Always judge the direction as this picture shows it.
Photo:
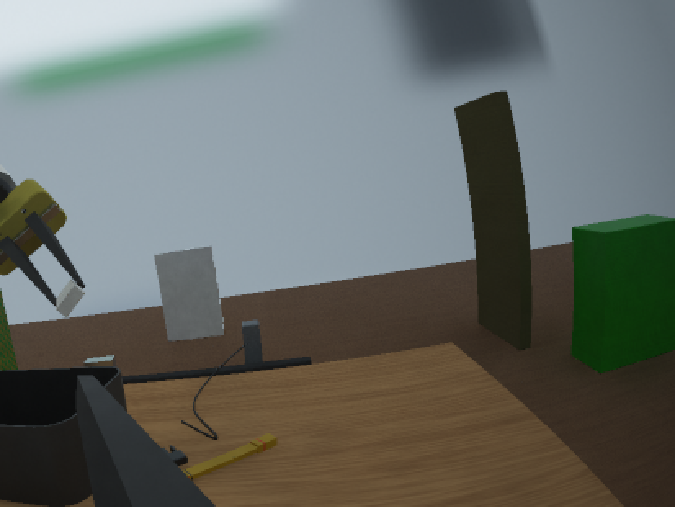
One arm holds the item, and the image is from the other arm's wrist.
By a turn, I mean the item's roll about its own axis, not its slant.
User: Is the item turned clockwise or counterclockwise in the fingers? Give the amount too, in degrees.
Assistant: counterclockwise, 12°
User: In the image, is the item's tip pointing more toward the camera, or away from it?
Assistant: toward
